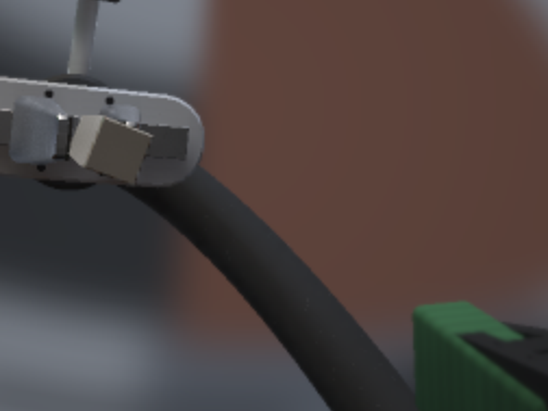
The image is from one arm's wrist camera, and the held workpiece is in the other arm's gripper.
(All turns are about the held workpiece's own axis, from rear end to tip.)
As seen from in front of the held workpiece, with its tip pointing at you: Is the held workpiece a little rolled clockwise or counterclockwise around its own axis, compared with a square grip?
Clockwise

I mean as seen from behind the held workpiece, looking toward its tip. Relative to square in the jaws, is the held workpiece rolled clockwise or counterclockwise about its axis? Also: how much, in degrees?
16 degrees counterclockwise
